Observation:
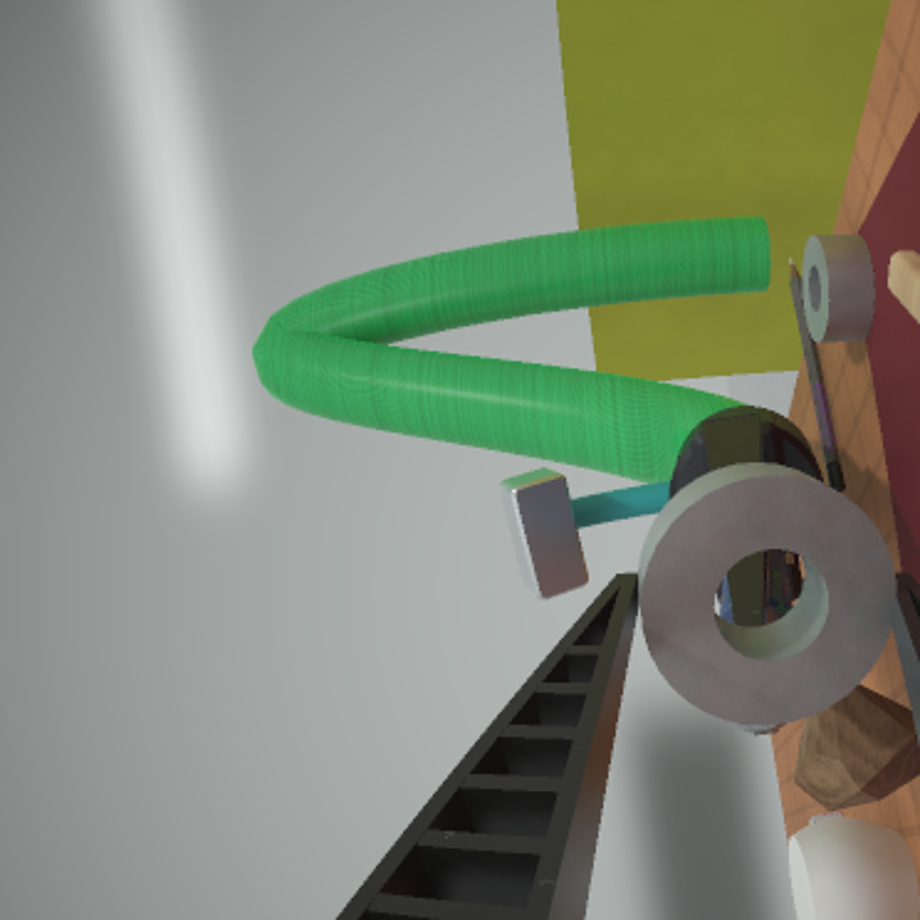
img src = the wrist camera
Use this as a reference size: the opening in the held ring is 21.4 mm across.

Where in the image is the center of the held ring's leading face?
(754, 578)
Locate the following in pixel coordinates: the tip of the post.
(759, 702)
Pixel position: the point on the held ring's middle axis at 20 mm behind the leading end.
(772, 606)
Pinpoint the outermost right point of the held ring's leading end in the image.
(865, 570)
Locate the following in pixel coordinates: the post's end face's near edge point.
(758, 674)
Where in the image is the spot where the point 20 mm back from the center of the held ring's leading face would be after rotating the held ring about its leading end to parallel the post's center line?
(754, 606)
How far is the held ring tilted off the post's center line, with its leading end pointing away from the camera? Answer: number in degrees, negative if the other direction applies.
0
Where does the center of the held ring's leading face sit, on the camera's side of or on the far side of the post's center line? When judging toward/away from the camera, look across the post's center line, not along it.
camera's side
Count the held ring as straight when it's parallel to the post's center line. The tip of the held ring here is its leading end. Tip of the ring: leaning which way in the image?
Left
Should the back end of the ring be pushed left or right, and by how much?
Left, 9°
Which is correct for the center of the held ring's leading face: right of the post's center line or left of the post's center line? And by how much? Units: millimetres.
left, 0.4 mm
